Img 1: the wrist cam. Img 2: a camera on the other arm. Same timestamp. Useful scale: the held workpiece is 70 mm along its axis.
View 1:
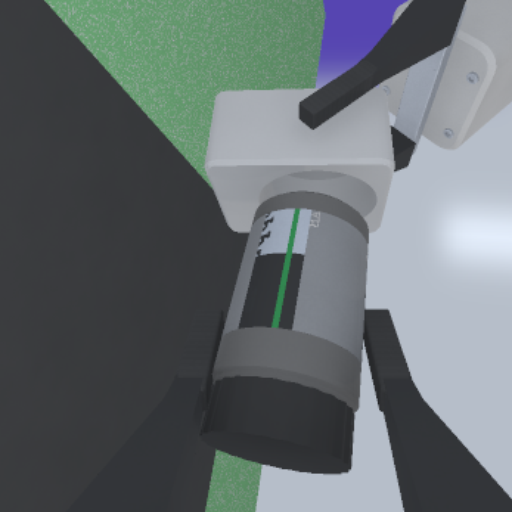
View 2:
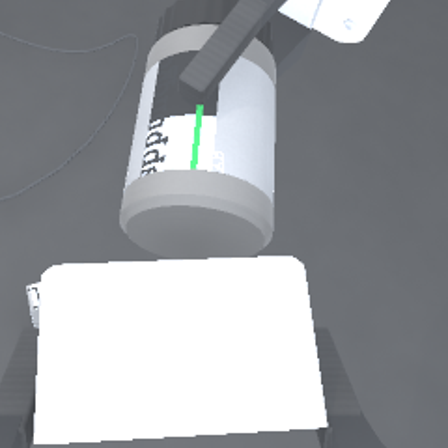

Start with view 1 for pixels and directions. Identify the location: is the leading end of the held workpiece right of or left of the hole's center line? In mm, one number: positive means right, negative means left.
-2.2
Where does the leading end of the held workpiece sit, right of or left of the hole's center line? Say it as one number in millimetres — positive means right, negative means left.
-2.2
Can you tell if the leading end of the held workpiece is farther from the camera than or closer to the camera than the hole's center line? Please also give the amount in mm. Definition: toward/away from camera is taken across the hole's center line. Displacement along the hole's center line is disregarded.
6.1 mm closer
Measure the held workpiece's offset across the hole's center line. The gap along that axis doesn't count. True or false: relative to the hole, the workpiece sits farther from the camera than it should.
False
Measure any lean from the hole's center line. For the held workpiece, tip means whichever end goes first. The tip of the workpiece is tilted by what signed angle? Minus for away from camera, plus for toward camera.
-9.4°
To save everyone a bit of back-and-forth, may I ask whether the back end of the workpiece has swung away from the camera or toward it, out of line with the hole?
Toward
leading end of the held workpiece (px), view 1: (311, 224)
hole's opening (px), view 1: (317, 202)
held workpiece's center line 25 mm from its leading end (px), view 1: (300, 289)
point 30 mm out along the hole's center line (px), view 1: (317, 279)
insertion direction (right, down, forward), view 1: [0.05, -0.84, 0.54]
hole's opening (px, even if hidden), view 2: (173, 283)
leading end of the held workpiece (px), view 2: (194, 237)
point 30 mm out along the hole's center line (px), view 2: (168, 171)
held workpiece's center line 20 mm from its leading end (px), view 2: (200, 170)
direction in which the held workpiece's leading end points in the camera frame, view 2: [-0.11, 0.84, -0.53]
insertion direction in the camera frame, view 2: [0.05, 0.91, -0.42]
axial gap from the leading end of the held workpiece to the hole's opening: 12.2 mm
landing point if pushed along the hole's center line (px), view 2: (197, 284)
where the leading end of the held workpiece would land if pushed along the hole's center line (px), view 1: (311, 194)
